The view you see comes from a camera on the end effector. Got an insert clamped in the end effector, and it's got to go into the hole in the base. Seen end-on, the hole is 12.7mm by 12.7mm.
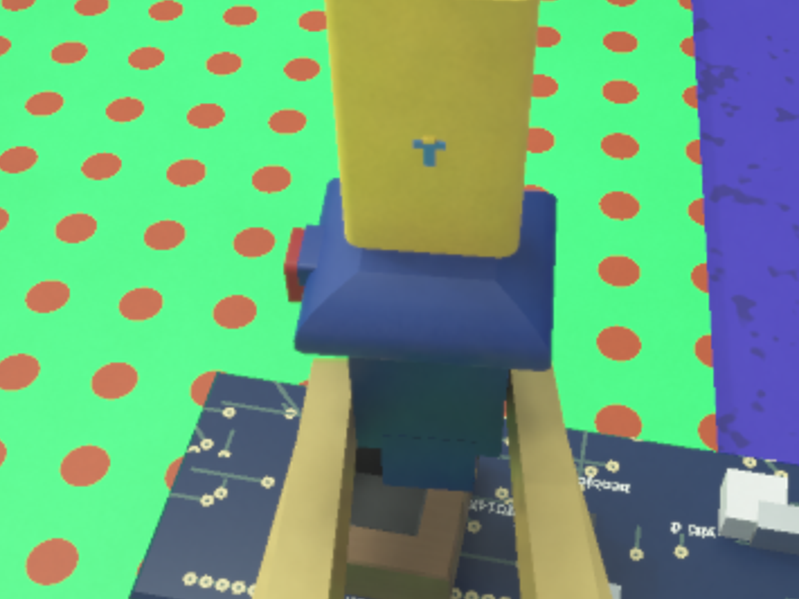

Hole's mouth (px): (377, 483)
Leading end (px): (432, 452)
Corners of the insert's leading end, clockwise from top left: (395, 415), (477, 421), (471, 492), (385, 485)
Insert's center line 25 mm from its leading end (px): (432, 328)
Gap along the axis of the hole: 1.02 cm
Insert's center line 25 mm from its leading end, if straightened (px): (432, 328)
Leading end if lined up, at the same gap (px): (374, 441)
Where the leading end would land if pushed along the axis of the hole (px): (432, 494)

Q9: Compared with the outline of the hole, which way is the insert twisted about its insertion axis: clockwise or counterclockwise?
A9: It's twisted counterclockwise.

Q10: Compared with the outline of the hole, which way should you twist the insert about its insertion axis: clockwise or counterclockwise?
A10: Twist it clockwise.

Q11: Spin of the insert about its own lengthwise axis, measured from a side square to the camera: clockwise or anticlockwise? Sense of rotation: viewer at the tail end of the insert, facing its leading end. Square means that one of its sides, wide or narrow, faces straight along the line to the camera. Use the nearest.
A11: Clockwise

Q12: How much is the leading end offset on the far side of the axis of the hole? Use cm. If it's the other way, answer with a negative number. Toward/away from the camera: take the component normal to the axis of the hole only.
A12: -0.20

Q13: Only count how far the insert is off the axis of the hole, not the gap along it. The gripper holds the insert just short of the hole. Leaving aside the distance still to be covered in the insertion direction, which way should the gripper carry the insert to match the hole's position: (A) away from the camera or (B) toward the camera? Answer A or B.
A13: A

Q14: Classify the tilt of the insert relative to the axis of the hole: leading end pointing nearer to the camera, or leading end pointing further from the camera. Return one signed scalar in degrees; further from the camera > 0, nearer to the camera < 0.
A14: 0

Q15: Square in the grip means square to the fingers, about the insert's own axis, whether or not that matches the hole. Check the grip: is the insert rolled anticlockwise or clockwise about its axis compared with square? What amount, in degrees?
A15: 5° clockwise
